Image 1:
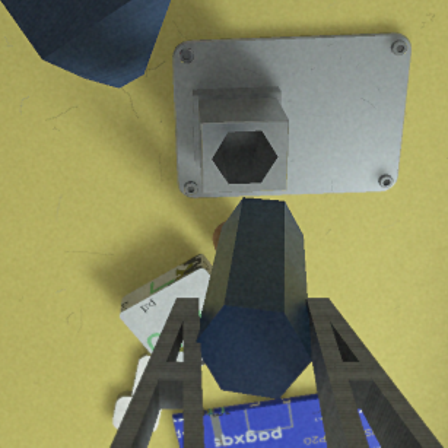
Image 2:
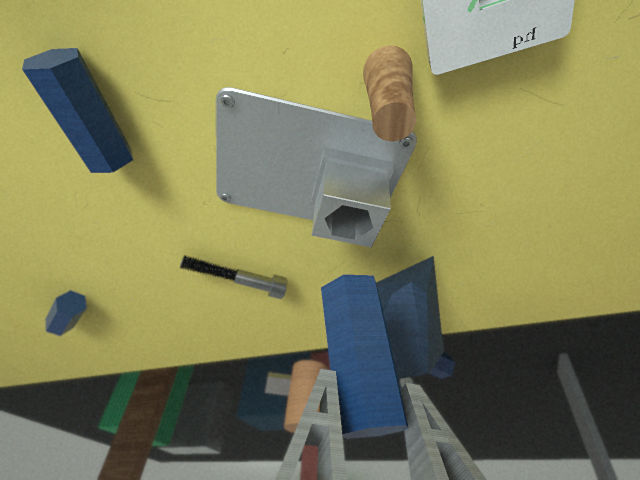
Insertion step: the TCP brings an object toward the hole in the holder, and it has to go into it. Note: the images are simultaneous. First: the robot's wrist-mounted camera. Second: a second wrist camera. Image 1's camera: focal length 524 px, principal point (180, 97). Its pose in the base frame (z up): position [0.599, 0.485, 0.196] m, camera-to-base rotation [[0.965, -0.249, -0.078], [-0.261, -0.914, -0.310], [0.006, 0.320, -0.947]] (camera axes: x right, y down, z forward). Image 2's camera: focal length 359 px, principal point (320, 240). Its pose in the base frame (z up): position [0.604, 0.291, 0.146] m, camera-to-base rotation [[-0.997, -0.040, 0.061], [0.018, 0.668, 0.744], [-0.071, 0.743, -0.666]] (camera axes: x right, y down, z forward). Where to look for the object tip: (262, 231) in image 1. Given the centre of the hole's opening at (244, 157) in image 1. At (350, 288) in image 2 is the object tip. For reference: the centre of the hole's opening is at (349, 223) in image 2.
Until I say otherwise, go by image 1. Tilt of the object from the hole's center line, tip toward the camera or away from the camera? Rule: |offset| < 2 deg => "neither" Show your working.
Tip at (262, 231)
30 mm back along its center line: (256, 297)
If it were straight, that would be at (282, 307)
The difference has a component of 13.5 px toward the camera
At about 3.71 px/mm, that's 13.5 / 3.71 = 3.6 mm
Its rear end leans asin(3.6 / 30) = 7° that way, so its tip points away from the camera
Answer: Away
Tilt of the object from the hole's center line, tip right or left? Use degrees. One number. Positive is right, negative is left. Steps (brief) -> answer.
Tip at (262, 231)
30 mm back along its center line: (256, 297)
If it were straight, that would be at (282, 307)
The difference has a component of 22.8 px left
At about 4.53 px/mm, that's 22.8 / 4.53 = 5.0 mm
Its rear end leans asin(5.0 / 30) = 10° that way, so its tip points right
Answer: 10
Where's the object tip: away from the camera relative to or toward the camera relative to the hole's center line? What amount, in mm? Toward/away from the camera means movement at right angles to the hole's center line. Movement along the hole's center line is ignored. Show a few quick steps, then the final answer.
Image 1: tip at (262, 231), hole at (244, 157)
Image 2: tip at (350, 288), hole at (349, 223)
Let g be the gap along the axis, d the offset away from image 1's camera, and s the offset to the right in image 1
s ≈ -0.9 mm
In image 1 it looks 20.5 mm out along the axis: 0.44 g + 0.9 d + 0.01 s = 20.5
In image 2 it looks 23.8 mm out along the axis: 0.71 g - 0.7 d = 23.8
Solving: g = 37.8 mm, d = 4.3 mm
Answer: Away, 4.3 mm
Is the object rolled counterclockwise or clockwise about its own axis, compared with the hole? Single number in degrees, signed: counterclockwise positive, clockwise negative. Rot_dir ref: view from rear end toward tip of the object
-2
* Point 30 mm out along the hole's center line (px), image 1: (257, 202)
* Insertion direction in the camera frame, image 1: [-0.01, -0.32, 0.95]
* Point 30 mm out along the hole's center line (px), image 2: (347, 278)
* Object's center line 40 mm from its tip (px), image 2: (370, 405)
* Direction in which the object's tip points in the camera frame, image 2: [-0.10, -0.81, 0.57]
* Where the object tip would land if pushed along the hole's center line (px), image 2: (351, 216)
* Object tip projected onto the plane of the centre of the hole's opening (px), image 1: (245, 169)
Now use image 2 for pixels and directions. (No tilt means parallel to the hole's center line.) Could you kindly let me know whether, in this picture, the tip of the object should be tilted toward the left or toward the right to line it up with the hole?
The tip should be tilted toward the right.
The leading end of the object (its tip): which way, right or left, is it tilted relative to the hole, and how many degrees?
Left, 10°
